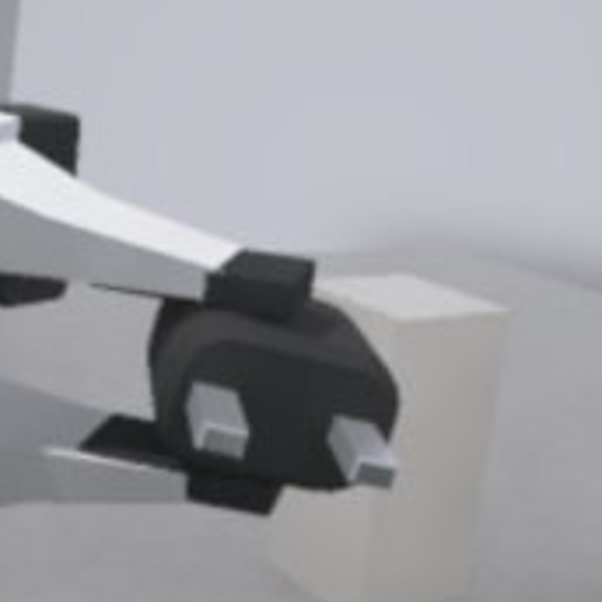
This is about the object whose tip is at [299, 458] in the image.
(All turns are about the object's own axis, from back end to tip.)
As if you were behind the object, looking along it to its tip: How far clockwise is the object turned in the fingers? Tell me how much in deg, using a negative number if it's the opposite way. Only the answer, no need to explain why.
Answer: -11
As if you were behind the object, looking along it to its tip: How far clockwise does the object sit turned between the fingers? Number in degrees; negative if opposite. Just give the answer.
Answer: -11
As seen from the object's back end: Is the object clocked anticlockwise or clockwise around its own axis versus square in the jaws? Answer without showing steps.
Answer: Anticlockwise
